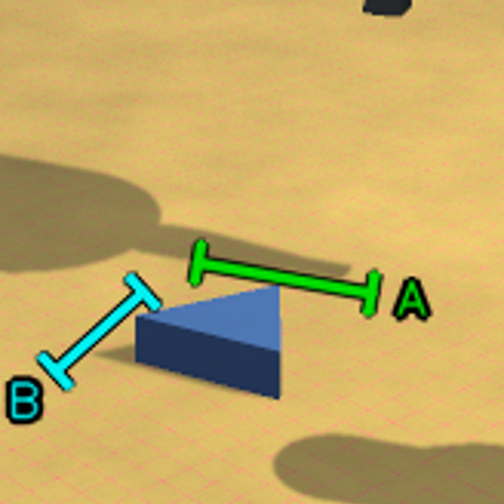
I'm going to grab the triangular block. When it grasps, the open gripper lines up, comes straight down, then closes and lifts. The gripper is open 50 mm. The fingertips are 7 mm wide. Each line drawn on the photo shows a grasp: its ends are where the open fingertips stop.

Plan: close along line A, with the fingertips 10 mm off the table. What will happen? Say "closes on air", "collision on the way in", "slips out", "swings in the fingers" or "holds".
closes on air
